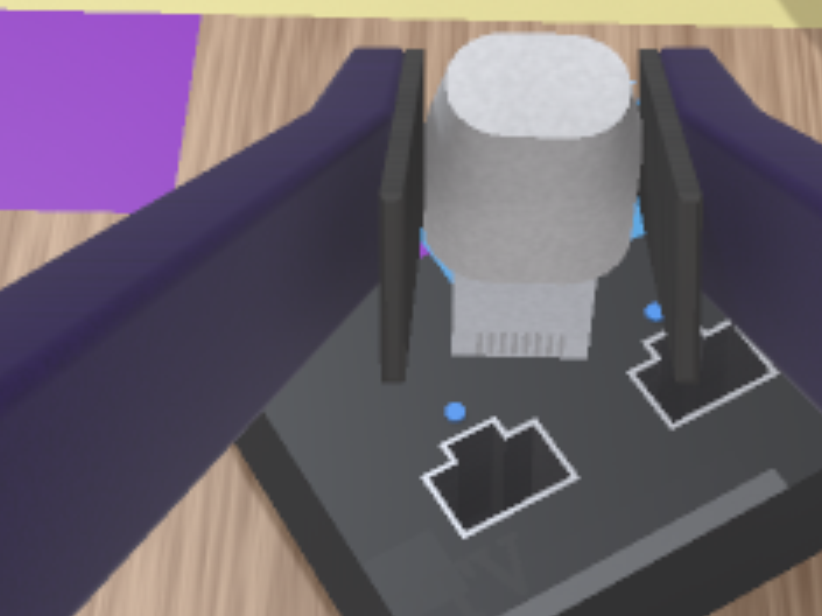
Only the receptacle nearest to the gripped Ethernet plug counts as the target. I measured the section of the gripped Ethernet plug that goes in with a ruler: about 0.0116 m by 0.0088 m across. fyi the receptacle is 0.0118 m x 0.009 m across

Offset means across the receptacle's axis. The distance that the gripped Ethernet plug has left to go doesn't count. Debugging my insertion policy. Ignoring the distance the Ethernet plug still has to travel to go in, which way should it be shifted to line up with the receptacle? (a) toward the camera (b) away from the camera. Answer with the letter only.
b
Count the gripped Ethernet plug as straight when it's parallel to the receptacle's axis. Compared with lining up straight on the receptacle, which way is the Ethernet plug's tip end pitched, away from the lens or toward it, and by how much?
Away from the lens, 3°
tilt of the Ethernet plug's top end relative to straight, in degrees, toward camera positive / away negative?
+3°
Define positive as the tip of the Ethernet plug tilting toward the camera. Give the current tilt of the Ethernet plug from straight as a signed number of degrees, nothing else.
-3
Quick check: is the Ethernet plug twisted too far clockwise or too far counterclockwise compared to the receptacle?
clockwise
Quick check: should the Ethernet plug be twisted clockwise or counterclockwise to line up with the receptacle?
counterclockwise
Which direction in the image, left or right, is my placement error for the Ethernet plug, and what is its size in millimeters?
Right, 1.3 mm
